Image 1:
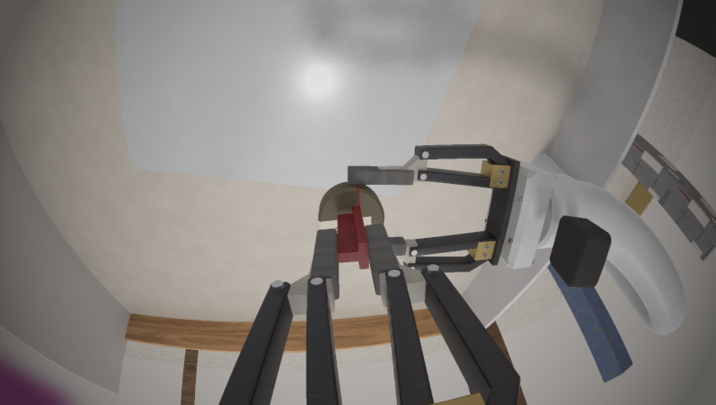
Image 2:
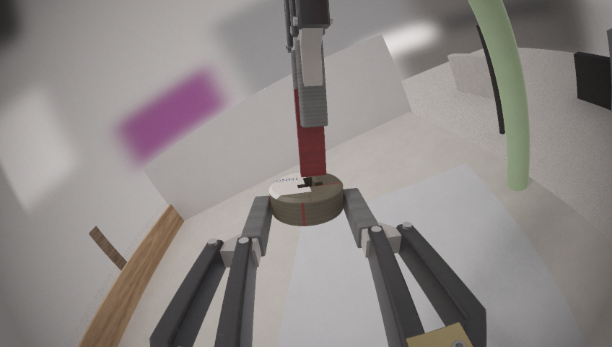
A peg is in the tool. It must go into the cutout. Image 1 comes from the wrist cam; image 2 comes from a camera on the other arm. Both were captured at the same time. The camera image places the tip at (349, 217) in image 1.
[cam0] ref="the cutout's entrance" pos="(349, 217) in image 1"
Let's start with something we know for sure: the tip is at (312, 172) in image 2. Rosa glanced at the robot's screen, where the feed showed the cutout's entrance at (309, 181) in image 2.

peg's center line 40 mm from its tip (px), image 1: (352, 248)
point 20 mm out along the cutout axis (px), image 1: (351, 230)
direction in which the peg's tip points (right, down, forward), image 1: [-0.07, -0.33, 0.94]
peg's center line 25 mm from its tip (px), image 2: (309, 130)
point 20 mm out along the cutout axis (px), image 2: (306, 149)
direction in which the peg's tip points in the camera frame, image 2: [0.07, 0.95, 0.32]
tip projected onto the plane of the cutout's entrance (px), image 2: (312, 181)
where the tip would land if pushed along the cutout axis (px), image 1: (348, 214)
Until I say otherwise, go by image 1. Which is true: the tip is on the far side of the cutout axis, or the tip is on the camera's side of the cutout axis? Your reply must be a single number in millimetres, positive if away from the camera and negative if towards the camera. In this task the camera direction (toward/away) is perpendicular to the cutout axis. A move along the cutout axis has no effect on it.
-2.4
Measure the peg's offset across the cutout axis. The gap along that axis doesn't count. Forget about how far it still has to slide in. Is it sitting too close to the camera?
Yes
